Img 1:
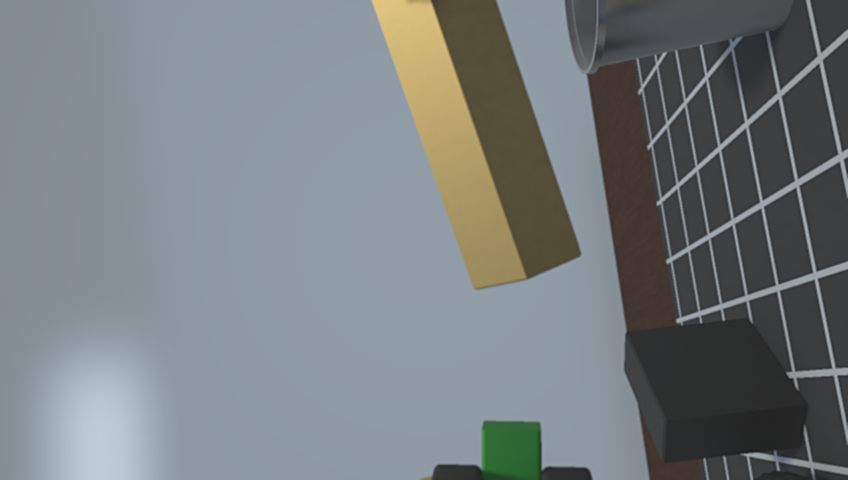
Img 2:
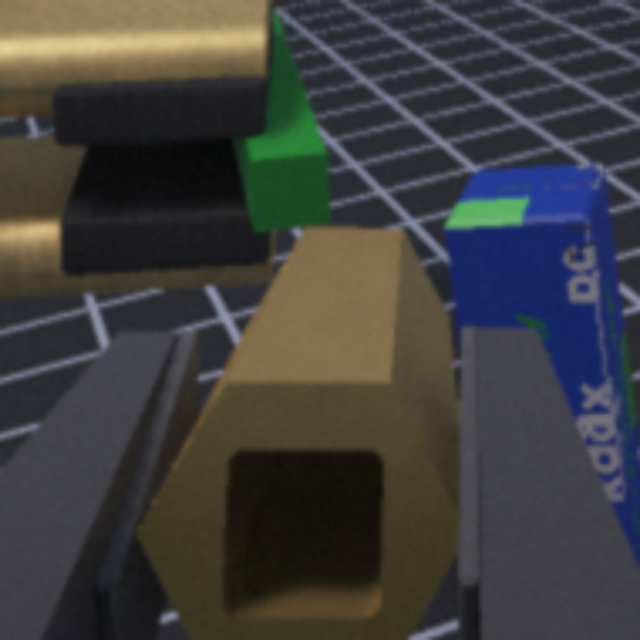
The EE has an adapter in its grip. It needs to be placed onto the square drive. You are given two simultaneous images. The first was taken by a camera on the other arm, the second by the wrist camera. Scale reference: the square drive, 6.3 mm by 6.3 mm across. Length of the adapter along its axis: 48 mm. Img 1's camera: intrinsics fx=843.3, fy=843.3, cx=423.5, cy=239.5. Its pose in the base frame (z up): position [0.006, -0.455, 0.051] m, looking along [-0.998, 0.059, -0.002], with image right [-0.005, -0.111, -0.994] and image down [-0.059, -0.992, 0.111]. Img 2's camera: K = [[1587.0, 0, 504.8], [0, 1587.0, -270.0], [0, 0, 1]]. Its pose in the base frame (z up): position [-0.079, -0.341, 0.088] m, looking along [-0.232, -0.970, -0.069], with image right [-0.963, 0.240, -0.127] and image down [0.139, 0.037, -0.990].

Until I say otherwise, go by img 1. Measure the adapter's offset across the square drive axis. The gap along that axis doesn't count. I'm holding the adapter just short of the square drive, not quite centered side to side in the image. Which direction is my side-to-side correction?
Leftward.

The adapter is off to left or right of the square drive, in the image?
Right

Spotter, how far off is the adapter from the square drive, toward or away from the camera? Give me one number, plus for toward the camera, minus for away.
-2 mm

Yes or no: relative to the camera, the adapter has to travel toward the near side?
Yes

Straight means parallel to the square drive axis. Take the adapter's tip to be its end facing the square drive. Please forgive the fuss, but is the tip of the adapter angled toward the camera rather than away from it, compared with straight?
No

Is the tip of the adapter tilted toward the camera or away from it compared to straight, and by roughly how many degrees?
Away from the camera, 12°

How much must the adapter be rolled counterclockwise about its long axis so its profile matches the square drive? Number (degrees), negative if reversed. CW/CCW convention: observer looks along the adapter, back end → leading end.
4

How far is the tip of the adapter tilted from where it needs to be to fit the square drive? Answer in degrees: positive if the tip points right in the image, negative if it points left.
+18°

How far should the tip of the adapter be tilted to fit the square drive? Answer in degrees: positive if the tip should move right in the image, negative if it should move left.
-18°
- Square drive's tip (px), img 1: (511, 425)
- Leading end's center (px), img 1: (528, 268)
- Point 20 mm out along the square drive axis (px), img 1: (510, 242)
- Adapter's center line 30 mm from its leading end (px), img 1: (439, 11)
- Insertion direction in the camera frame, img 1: [0.00, 1.00, -0.06]
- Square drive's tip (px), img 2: (290, 192)
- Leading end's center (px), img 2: (351, 315)
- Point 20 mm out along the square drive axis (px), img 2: (325, 313)
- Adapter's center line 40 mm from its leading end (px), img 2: (316, 476)
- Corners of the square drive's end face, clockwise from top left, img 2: (251, 160), (328, 152), (329, 224), (253, 233)
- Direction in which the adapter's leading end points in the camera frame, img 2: [-0.05, 0.17, 0.98]
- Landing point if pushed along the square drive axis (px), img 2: (318, 211)
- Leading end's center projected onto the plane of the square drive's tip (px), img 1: (529, 422)
